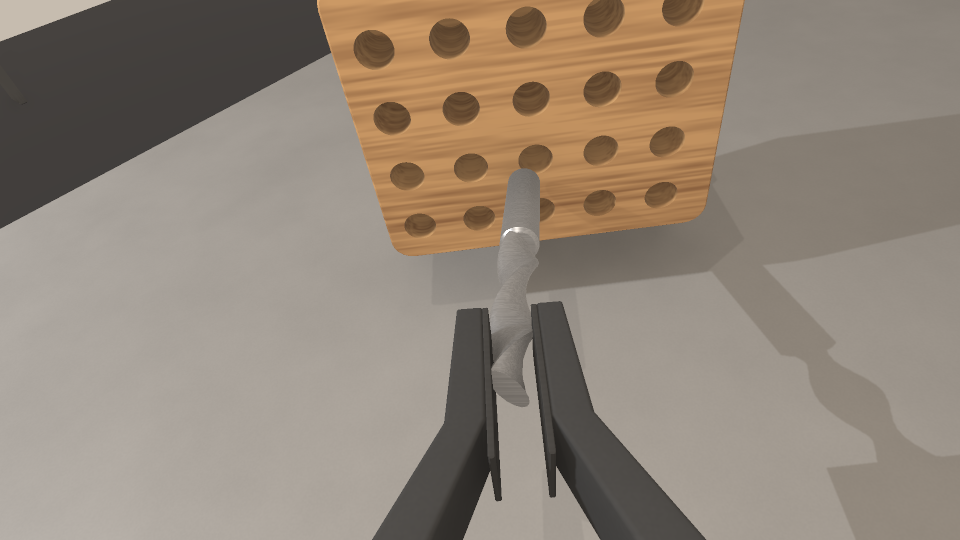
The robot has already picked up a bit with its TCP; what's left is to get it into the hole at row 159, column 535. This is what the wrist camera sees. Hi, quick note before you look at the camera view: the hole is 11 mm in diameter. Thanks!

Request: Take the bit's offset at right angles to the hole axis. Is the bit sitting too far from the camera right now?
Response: Yes

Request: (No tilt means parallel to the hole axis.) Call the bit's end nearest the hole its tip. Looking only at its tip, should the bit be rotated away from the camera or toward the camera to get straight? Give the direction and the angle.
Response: Toward the camera, 14°

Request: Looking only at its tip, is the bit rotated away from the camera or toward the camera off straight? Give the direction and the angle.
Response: Away from the camera, 14°

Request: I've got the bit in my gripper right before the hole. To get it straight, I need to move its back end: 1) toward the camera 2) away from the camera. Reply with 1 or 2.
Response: 2

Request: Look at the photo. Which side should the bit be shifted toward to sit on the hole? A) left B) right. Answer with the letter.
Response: B

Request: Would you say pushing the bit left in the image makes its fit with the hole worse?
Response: Yes

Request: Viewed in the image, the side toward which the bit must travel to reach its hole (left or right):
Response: Right

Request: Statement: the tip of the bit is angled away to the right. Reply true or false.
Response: true

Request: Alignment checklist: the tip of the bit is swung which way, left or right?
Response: right

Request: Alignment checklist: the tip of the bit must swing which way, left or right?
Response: left
